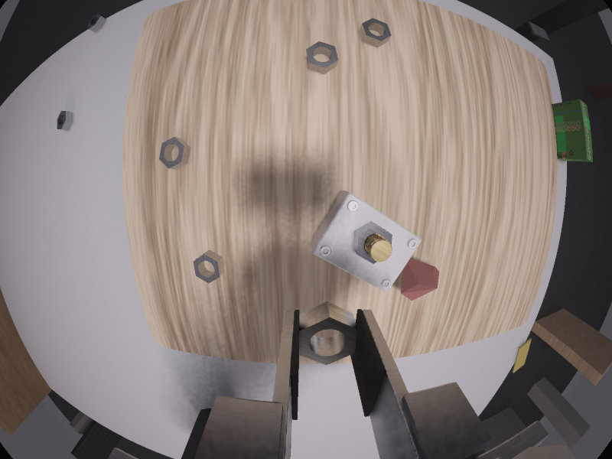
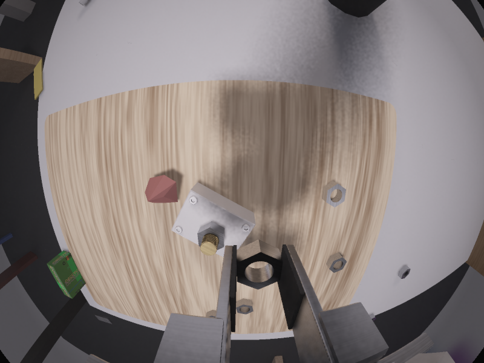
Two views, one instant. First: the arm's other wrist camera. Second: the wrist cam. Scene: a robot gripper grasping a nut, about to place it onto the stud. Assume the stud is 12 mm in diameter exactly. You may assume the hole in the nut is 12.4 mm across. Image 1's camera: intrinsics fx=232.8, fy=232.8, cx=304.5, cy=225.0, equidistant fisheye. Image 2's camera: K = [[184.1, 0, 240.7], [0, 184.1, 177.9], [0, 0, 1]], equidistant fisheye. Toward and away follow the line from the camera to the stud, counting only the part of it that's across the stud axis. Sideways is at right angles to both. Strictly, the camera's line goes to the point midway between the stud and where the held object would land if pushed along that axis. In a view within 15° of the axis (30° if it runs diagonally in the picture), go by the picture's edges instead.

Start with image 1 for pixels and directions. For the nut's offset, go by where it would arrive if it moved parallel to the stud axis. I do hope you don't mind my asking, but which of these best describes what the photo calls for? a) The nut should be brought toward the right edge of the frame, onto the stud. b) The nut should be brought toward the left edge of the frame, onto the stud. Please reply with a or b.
a
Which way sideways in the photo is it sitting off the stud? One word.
left
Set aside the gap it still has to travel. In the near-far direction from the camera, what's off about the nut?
It's too far from the camera.
